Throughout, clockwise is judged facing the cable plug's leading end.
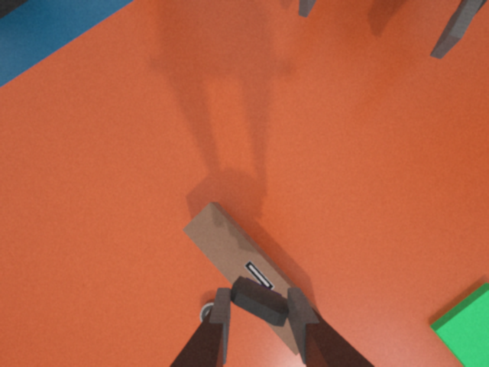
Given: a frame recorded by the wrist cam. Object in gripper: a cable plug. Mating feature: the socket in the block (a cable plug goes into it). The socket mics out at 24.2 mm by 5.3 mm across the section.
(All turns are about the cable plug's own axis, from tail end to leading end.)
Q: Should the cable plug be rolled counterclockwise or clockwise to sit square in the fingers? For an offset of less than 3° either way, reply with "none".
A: clockwise

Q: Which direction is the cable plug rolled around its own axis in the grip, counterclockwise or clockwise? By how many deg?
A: counterclockwise, 23°
